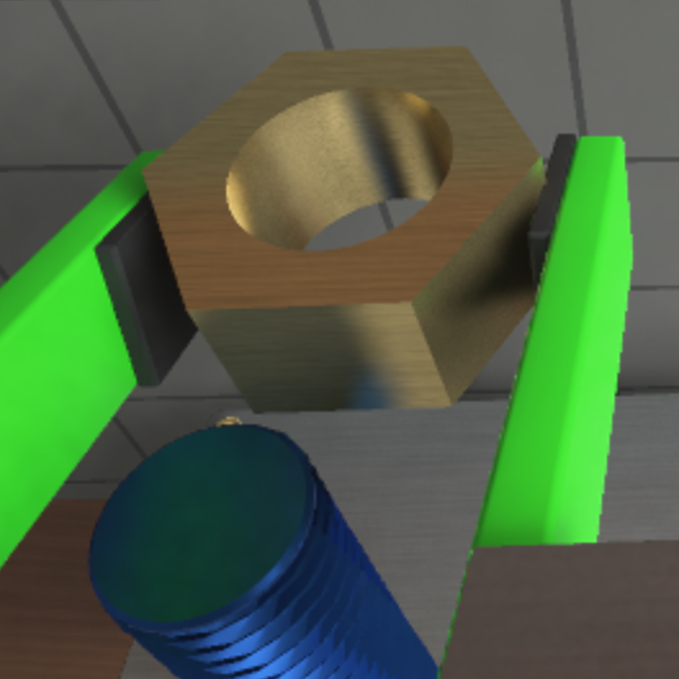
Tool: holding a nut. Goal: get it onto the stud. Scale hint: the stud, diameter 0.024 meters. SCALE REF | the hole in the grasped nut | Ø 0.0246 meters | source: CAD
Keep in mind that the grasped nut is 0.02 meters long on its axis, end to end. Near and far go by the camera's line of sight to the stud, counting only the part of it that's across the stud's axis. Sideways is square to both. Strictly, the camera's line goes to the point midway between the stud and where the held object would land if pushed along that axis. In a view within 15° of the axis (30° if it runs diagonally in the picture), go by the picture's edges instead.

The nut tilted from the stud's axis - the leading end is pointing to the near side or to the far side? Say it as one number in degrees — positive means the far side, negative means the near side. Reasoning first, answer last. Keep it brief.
If it were straight, the nut would be seen about 41° from end-on
It's seen about 41° from end-on
Its tail end leans 41 - 41 = 0°
=> 0

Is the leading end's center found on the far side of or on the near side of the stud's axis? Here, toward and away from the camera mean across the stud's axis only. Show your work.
Leading end at [387, 273], stud at [201, 517]
Gap along the axis ≈ 2.0 mm
Pushed straight on, it lands at [391, 283]
Its miss has a component of 107.4 px to the far side
Scale that way ≈ 6.83 px/mm
Offset = 107.4 / 6.83 = 15.7 mm
=> Far side

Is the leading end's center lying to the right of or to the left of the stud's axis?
Right
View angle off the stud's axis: 35°
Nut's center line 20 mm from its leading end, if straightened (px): [342, 165]
